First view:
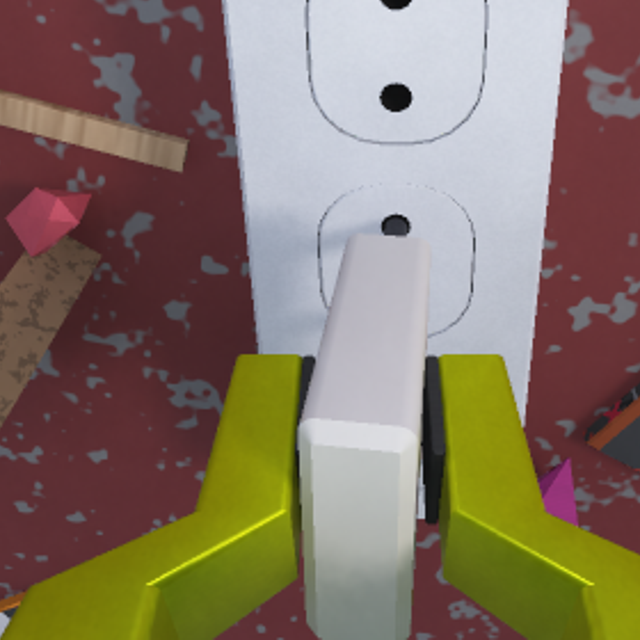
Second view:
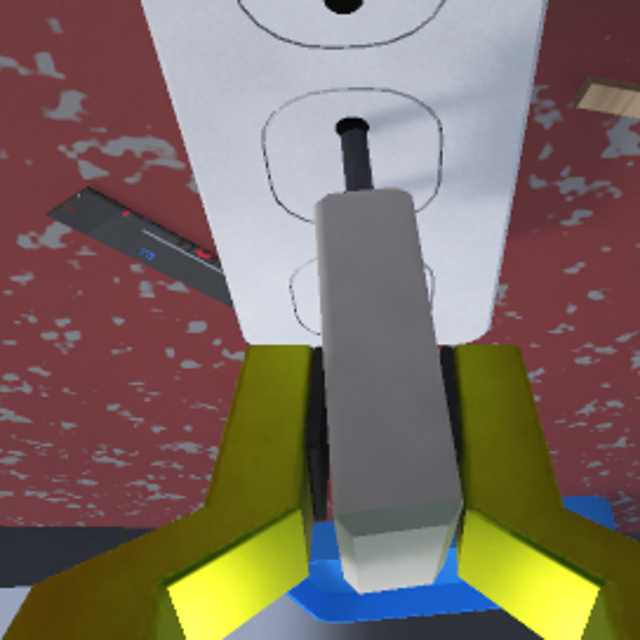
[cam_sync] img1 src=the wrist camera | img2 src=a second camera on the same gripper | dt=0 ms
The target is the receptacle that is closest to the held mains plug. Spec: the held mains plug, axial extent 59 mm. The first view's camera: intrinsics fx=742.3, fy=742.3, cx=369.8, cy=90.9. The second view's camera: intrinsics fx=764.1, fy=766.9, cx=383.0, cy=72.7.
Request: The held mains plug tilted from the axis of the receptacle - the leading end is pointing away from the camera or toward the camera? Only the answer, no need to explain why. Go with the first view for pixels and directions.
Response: away
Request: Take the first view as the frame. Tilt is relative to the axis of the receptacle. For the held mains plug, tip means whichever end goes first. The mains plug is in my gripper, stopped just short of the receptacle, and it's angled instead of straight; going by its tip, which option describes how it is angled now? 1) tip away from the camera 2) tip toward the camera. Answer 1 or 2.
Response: 1
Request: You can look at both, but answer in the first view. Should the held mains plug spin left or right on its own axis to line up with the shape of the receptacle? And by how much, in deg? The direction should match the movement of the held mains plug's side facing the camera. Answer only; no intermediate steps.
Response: 0.9° left
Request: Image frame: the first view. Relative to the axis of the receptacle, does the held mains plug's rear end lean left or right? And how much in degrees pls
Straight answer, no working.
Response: 4.2° left
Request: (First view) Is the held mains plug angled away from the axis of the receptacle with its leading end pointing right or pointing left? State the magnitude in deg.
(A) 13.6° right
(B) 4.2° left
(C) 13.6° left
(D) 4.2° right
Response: D
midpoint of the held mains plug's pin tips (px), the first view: [395, 268]
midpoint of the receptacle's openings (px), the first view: [395, 266]
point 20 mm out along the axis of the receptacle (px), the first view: [394, 340]
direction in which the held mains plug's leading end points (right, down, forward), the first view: [0.12, -0.38, 0.92]
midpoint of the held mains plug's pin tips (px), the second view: [354, 168]
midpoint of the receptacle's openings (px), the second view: [354, 164]
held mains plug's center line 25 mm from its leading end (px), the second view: [369, 303]
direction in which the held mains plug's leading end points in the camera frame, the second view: [-0.12, -0.74, 0.67]
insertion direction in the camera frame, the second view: [-0.04, -0.70, 0.71]
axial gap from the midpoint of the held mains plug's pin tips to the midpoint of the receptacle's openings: 0.8 mm
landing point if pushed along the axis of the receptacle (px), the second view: [354, 165]
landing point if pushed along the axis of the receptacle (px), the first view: [395, 265]
